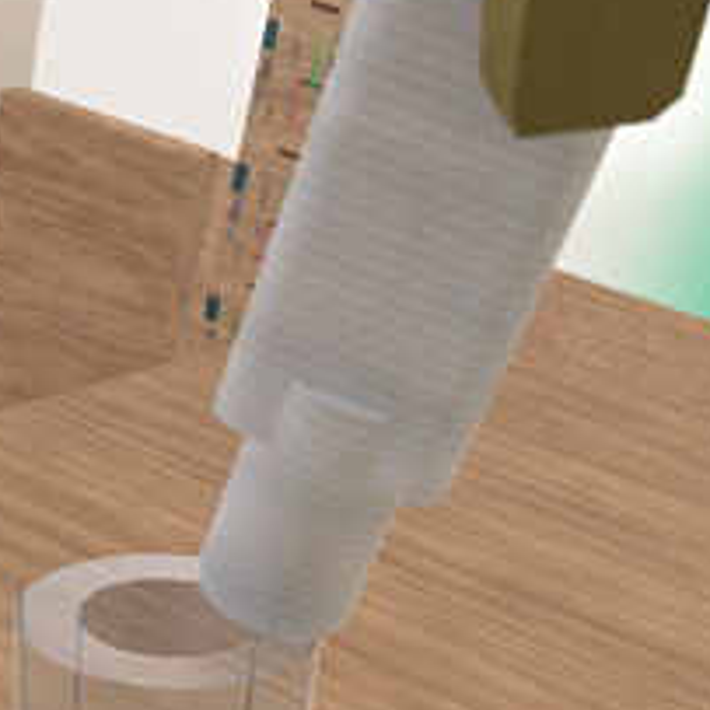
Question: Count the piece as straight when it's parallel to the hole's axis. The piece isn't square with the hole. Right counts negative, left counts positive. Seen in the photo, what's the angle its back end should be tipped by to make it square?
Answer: 14°
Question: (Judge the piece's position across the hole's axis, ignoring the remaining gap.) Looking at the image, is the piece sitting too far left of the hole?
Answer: No
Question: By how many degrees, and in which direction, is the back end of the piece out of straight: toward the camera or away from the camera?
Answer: 9°, toward the camera
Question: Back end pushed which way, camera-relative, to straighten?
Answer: Away from the camera.
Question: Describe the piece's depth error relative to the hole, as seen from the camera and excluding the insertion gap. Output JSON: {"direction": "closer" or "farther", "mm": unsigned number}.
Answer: {"direction": "farther", "mm": 1}
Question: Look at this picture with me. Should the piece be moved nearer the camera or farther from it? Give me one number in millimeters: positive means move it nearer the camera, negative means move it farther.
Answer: +1 mm
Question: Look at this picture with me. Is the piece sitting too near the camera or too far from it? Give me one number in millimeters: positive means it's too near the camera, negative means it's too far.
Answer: -1 mm
